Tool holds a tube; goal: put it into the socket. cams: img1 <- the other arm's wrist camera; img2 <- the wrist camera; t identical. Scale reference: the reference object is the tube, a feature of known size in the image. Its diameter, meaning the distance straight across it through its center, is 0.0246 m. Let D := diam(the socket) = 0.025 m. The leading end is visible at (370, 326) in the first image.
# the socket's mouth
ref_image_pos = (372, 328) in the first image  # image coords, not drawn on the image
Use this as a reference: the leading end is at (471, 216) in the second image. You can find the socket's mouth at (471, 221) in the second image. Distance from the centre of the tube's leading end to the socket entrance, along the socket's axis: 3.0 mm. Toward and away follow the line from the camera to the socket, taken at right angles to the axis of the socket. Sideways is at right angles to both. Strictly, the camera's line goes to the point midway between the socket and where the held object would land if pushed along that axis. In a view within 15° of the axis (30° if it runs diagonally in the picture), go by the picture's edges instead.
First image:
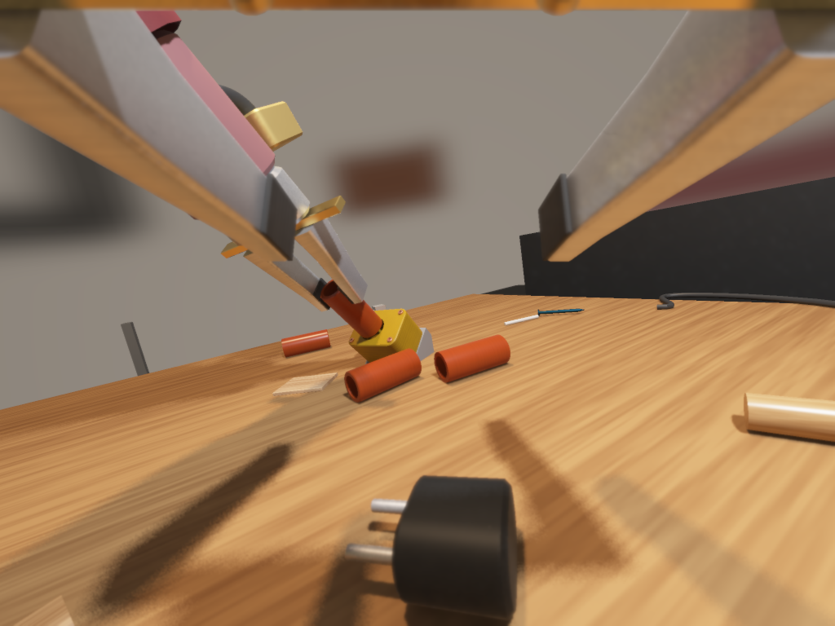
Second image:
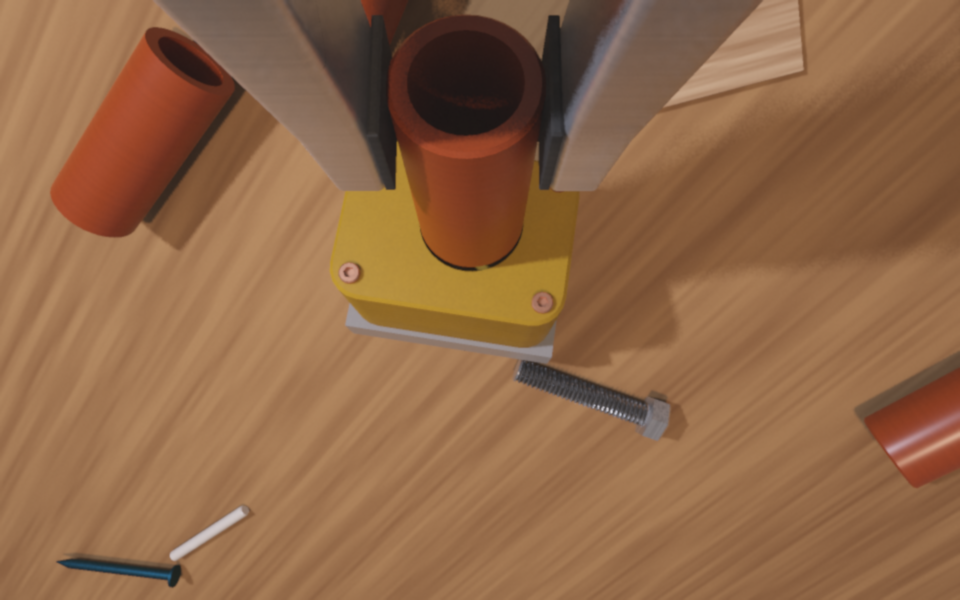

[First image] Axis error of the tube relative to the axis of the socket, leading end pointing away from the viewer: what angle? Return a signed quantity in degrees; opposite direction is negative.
0.5
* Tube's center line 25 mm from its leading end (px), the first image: (355, 311)
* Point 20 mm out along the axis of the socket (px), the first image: (360, 316)
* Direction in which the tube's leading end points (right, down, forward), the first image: [0.45, 0.58, 0.68]
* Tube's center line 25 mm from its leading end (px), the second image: (469, 171)
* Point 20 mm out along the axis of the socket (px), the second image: (470, 189)
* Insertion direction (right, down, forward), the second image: [0.00, 0.23, 0.97]
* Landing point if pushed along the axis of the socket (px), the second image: (471, 221)
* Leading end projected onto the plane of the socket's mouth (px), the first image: (372, 328)
